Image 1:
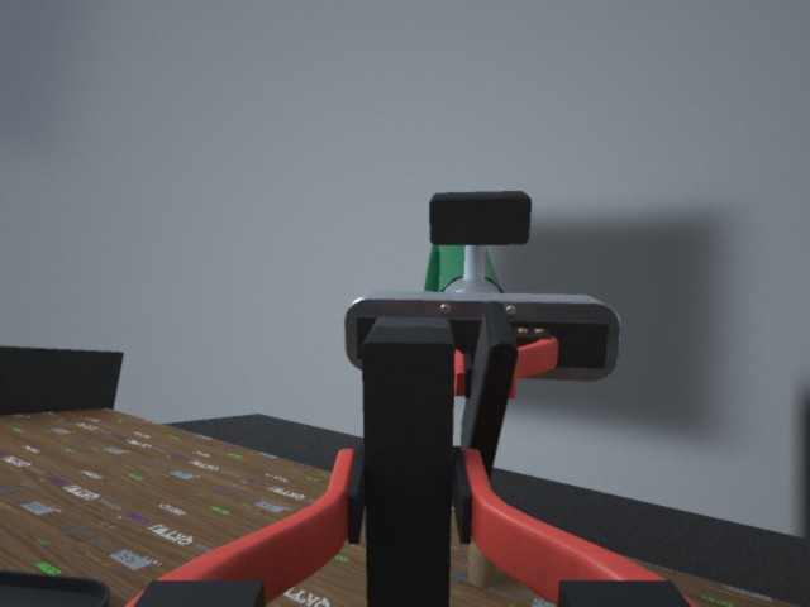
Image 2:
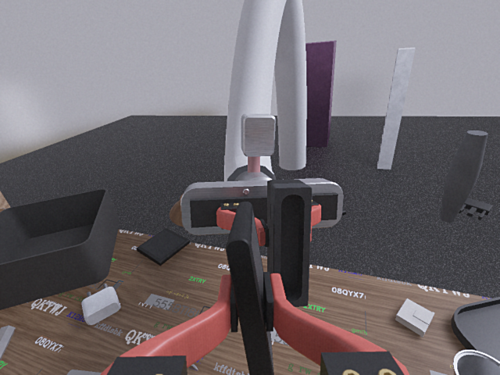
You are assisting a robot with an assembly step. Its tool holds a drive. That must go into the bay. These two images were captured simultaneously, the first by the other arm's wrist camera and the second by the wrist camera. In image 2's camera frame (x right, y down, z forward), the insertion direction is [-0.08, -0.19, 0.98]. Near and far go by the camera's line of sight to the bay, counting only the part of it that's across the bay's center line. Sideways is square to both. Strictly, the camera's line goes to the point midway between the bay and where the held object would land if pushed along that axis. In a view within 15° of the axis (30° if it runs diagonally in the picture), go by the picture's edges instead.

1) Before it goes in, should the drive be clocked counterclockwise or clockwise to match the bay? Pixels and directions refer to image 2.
clockwise
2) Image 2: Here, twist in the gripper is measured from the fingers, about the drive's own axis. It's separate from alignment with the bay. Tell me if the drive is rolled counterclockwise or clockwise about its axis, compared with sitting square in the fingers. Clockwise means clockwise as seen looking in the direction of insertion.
Counterclockwise
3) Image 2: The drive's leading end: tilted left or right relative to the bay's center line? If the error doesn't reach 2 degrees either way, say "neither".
Right
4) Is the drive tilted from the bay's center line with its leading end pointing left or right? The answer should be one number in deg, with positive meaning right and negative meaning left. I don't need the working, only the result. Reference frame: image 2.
+5
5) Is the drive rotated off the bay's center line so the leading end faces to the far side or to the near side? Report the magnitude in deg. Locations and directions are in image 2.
4 degrees to the far side
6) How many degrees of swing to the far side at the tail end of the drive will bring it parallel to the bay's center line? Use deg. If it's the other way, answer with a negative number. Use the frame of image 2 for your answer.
+4
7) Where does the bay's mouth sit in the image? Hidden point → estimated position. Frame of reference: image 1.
(412,435)
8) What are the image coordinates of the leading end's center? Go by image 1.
(486,435)
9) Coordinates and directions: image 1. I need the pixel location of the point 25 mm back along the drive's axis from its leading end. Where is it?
(484,399)
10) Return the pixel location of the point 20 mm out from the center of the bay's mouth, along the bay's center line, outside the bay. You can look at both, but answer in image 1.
(414,406)
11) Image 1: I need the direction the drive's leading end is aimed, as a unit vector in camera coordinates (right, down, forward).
[-0.16, 0.22, -0.96]
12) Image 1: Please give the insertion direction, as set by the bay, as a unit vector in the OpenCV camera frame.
[-0.06, 0.19, -0.98]
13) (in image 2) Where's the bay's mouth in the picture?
(292,250)
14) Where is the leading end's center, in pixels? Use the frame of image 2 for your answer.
(253,253)
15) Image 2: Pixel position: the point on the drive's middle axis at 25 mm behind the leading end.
(252,276)
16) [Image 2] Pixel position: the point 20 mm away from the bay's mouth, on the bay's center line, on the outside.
(301,267)
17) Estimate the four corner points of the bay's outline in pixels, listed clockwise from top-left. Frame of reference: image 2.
(281,195), (304,194), (301,300), (280,301)
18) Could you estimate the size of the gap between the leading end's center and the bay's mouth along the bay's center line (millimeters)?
1.7
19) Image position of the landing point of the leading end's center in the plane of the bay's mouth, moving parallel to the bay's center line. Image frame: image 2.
(252,252)
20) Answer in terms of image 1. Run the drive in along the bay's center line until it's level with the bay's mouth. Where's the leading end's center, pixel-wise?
(487,438)
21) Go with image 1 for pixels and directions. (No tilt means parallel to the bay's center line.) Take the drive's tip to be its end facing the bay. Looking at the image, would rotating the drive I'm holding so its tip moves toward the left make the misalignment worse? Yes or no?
Yes
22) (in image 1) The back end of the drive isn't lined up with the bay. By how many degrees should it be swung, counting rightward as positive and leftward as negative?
-6°
